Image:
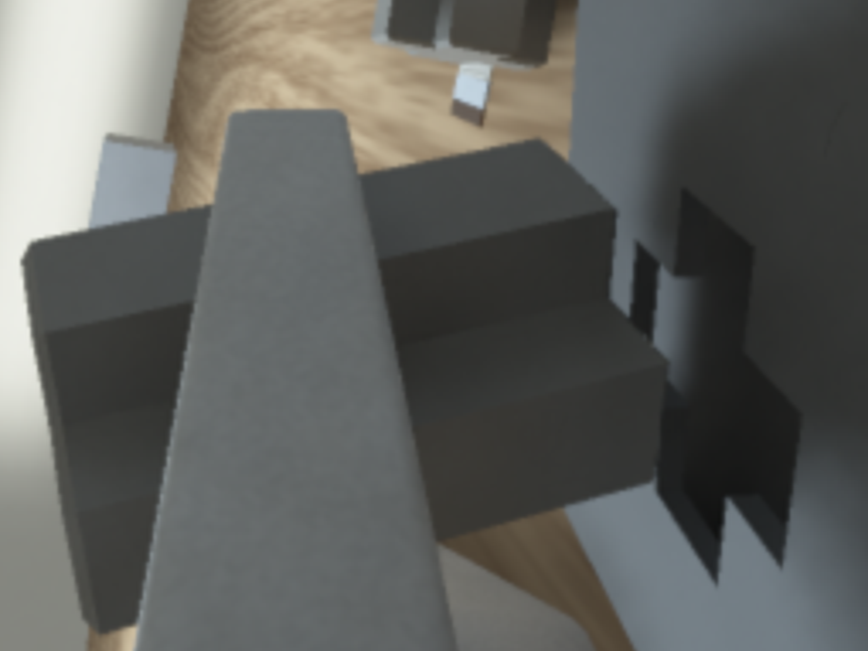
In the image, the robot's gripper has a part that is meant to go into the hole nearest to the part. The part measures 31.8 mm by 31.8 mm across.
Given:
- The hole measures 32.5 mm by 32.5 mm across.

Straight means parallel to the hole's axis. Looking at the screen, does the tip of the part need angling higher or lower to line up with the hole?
Lower

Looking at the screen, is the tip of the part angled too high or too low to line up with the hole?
Too high

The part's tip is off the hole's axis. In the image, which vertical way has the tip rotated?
Up

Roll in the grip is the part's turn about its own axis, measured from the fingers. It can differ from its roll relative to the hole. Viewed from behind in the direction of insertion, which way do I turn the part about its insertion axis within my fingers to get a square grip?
Clockwise

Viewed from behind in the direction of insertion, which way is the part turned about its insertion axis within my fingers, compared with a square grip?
Anticlockwise

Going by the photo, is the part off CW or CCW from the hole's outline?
It's off 10° CW.

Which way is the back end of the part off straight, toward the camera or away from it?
Toward the camera, by 6°.

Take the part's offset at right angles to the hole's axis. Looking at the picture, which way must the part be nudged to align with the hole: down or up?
Down

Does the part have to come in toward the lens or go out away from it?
in

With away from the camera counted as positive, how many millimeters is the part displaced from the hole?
6.1 mm
